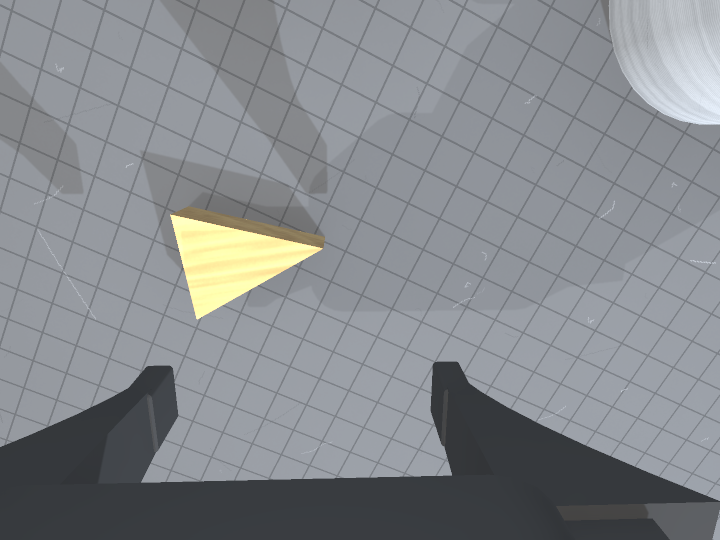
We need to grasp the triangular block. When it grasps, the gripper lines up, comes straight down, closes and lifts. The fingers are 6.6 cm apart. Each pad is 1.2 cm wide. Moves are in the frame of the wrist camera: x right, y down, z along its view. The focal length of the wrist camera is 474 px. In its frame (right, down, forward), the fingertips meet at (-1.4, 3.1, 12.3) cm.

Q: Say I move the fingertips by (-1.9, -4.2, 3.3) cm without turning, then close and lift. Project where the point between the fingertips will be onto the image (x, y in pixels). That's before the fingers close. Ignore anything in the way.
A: (260, 235)

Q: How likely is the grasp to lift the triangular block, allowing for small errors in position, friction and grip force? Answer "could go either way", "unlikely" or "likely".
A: likely
